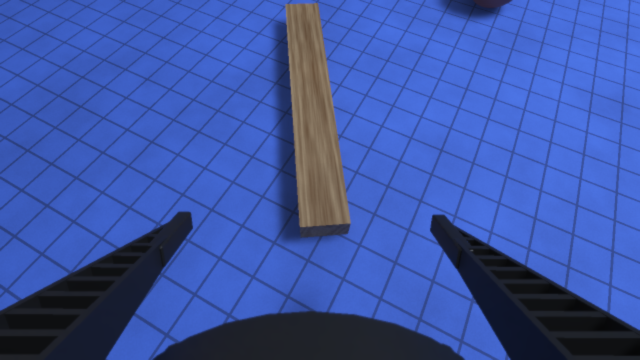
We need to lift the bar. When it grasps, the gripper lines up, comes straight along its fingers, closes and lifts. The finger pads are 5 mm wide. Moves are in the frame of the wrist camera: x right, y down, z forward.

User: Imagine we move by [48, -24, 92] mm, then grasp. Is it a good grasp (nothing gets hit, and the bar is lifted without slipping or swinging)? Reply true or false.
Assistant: false

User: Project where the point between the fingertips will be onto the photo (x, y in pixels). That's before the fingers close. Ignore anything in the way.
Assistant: [386, 167]

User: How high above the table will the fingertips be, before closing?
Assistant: 5 mm
